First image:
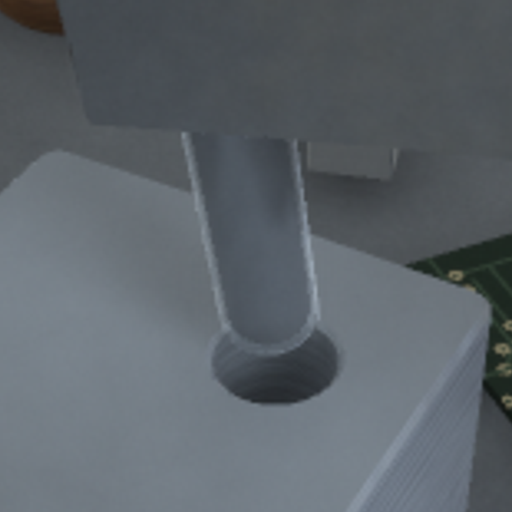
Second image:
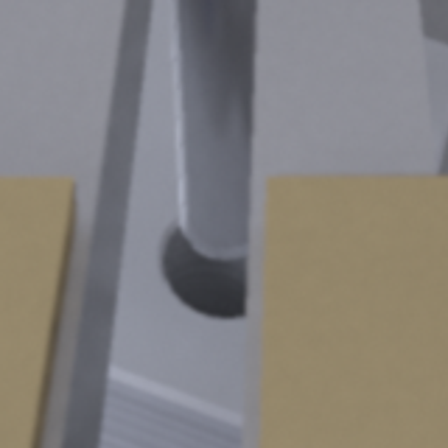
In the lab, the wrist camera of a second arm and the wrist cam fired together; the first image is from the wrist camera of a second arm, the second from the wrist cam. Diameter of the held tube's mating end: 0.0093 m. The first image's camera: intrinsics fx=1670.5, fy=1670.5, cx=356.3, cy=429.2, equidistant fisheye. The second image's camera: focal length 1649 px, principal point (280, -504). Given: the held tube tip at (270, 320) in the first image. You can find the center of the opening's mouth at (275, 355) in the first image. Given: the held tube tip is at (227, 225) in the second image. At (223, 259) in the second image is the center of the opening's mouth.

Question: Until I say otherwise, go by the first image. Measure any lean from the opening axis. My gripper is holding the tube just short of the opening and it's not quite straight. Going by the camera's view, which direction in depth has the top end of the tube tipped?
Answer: Toward the camera

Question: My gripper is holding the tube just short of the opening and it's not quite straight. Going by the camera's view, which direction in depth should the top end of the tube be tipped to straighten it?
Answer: Away from the camera

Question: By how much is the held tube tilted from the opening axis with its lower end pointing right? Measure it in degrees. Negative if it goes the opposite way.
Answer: +6
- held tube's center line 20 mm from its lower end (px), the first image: (245, 170)
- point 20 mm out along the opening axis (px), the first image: (276, 190)
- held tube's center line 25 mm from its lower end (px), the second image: (221, 29)
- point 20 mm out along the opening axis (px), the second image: (251, 123)
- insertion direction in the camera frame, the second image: [-0.15, 0.87, 0.46]
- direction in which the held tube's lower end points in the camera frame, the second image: [0.01, 0.92, 0.40]
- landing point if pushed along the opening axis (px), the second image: (221, 256)
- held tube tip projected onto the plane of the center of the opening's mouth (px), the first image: (270, 356)

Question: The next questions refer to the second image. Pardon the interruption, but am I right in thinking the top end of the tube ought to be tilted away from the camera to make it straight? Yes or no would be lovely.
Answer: No

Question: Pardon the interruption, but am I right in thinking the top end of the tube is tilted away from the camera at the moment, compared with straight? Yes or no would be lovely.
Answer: Yes
